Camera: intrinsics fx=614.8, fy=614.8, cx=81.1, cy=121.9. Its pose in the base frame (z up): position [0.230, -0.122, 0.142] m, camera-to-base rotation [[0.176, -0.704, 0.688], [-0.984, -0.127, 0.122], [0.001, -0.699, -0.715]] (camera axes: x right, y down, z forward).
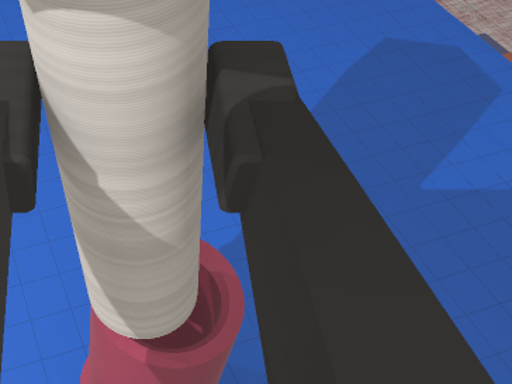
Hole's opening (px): (167, 292)
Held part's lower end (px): (142, 286)
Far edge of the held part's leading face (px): (150, 239)
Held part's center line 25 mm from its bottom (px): (133, 197)
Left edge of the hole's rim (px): (113, 281)
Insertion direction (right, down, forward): [0.00, 0.70, 0.72]
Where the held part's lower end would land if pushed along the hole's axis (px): (140, 296)
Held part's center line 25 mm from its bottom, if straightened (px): (155, 193)

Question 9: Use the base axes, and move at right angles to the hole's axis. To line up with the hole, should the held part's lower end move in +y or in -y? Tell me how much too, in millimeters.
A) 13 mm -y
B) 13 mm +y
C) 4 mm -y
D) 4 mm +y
C

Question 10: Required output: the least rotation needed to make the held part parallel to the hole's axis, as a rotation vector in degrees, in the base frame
[6, 3, 0]

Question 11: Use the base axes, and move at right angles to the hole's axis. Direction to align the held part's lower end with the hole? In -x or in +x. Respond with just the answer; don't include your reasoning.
+x

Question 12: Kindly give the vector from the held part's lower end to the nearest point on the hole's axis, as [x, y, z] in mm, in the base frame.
[1.6, -4.3, 0.0]

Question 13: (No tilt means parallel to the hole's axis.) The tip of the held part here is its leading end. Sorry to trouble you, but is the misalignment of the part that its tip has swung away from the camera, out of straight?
Yes

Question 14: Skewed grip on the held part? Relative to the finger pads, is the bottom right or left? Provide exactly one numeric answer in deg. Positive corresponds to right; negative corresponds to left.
6.8

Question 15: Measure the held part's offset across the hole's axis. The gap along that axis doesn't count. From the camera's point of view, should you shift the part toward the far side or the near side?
The far side

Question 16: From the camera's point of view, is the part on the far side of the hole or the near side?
The near side
